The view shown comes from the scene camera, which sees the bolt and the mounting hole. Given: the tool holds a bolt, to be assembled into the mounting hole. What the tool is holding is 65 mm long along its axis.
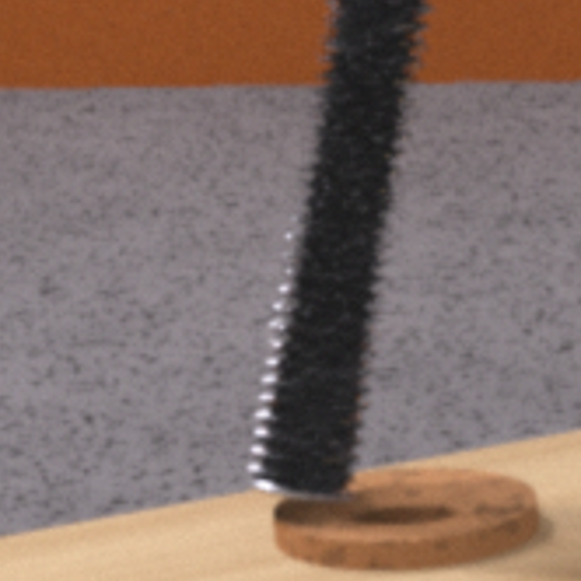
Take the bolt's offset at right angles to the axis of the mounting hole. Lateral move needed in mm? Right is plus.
11 mm

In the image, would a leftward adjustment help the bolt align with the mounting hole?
No

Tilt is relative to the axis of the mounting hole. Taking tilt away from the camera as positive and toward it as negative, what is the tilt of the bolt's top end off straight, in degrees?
+9°

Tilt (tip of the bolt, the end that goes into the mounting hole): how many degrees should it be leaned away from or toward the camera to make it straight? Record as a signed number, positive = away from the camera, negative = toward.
9°

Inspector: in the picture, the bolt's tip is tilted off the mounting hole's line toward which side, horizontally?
Left

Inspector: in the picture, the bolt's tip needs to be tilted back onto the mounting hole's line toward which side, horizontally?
Right

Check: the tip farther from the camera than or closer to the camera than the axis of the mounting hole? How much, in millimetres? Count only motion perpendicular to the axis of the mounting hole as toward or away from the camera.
0 mm
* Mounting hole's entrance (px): (404, 503)
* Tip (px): (299, 494)
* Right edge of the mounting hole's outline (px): (462, 499)
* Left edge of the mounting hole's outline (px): (346, 507)
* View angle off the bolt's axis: 84°
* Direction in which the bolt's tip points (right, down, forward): [-0.16, 0.99, 0.06]
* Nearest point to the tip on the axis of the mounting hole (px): (403, 487)
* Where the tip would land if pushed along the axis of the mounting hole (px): (300, 509)
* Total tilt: 16°
